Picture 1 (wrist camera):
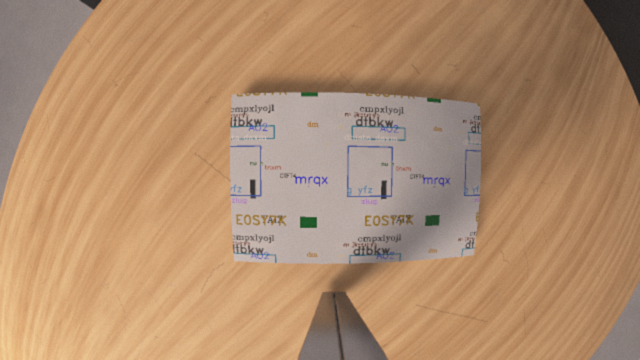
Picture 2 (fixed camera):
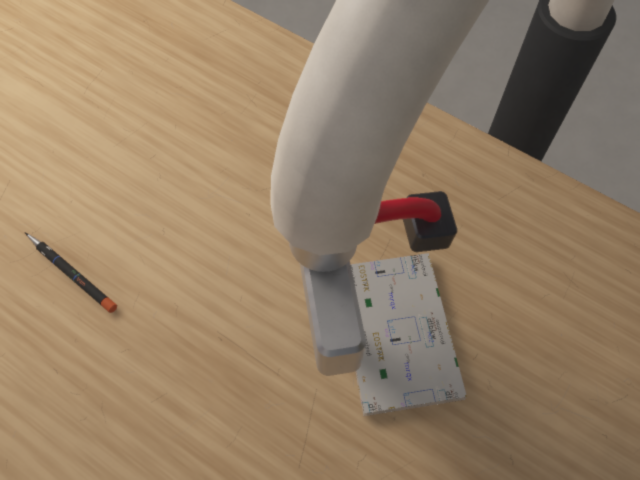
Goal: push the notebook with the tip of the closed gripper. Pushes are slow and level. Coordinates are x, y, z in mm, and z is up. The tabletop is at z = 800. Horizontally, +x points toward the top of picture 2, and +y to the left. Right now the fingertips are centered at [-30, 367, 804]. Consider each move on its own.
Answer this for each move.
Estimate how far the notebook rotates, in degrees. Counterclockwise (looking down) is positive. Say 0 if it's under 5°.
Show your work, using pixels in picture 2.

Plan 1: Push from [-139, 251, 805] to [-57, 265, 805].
Center of mass: [397, 330]
Path: [460, 452] to [436, 356]
Looking along the push, its line passes 29 mm right of the center of mass.
Pushing on the right turns it counterclockwise.
Answer: 13

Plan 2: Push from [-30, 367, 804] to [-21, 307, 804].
Center of mass: [397, 330]
Path: [321, 327] to [386, 317]
Looking along the push, its line passes 14 mm left of the center of mass.
Pushing on the left turns it clockwise.
Answer: -9

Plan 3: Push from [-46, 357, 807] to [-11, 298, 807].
Center of mass: [397, 330]
Path: [332, 343] to [396, 307]
Looking along the push, its line passes 19 mm left of the center of mass.
Pushing on the left turns it clockwise.
Answer: -21

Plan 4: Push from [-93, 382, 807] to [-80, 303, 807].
Center of mass: [397, 330]
Path: [303, 395] to [395, 381]
Looking along the push, its line passes 45 mm right of the center of mass.
Pushing on the right turns it counterclockwise.
Answer: 18

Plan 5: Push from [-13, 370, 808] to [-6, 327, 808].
Center of mass: [397, 330]
Path: [317, 308] to [364, 301]
Looking along the push, its line passes 32 mm left of the center of mass.
Pushing on the left turns it clockwise.
Answer: -10
